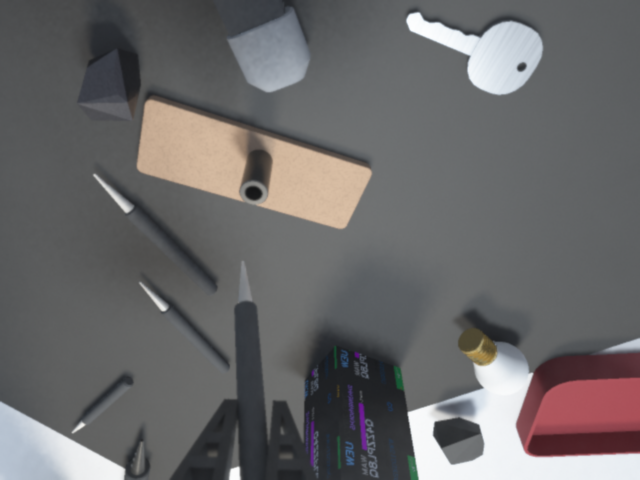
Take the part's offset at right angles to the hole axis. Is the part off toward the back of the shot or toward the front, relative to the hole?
Toward the back
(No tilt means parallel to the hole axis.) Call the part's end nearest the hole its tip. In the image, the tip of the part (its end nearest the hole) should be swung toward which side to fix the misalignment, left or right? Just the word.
right
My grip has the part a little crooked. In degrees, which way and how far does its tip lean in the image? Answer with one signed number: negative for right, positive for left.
8.8°
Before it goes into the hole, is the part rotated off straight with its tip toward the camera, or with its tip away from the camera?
It's rotated with its tip away from the camera.
